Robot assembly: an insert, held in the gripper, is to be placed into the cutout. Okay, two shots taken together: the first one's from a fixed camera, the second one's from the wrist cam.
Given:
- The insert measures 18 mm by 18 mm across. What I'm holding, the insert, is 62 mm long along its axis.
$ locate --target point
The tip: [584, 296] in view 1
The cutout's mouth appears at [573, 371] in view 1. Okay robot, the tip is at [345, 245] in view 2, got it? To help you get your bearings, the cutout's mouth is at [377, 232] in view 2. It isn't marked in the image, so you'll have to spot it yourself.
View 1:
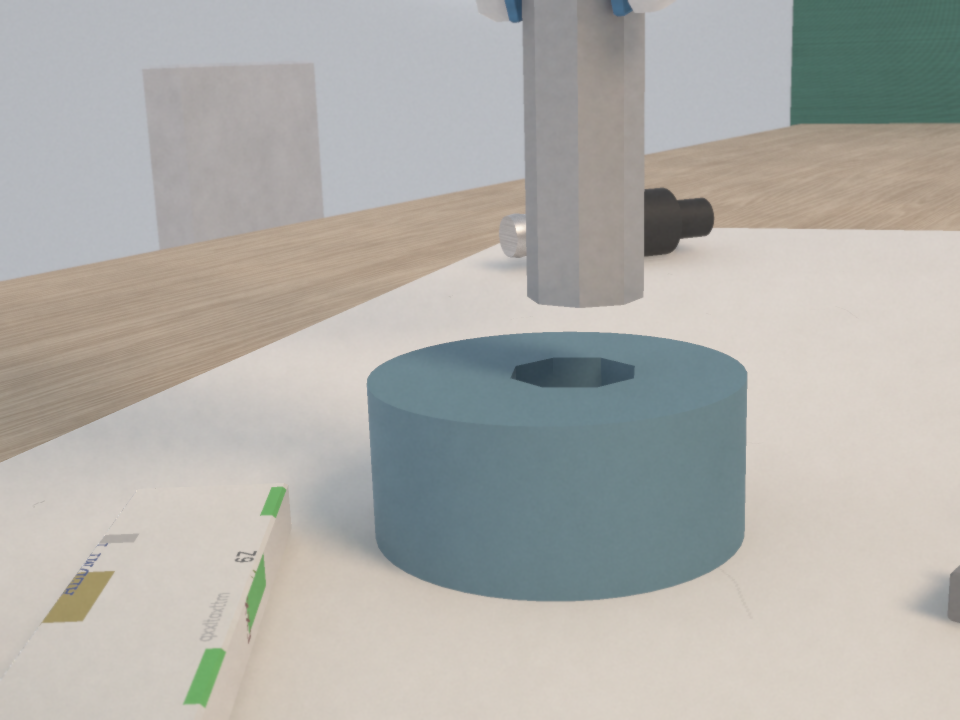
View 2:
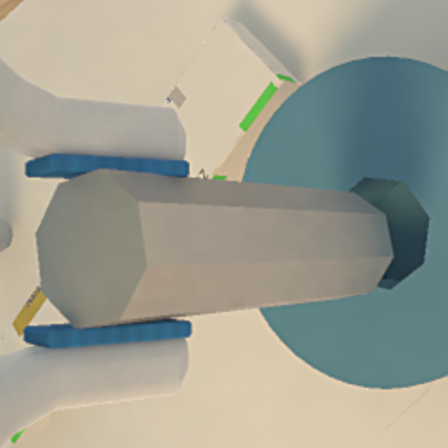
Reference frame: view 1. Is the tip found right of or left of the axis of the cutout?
Right

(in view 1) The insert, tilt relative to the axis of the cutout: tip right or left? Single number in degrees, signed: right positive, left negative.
0

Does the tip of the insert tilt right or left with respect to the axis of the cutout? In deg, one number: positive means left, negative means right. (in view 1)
0

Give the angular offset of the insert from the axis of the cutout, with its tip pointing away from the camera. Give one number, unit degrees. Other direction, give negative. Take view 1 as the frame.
0

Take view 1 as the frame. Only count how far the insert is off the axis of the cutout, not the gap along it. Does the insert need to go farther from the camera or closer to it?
Farther from the camera, by 1 mm.

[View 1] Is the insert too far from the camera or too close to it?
Too close to the camera, by 1 mm.

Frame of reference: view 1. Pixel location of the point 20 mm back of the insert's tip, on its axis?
[584, 176]

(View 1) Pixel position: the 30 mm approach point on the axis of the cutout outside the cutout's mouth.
[570, 195]

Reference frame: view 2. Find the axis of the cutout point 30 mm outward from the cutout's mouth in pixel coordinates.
[291, 230]

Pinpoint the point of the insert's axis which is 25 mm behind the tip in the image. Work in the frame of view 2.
[266, 246]

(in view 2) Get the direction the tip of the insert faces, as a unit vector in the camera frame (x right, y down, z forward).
[0.58, 0.07, 0.81]

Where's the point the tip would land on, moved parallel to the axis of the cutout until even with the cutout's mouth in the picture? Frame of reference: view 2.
[379, 245]

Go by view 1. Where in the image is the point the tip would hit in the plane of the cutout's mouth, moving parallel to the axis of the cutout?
[586, 373]
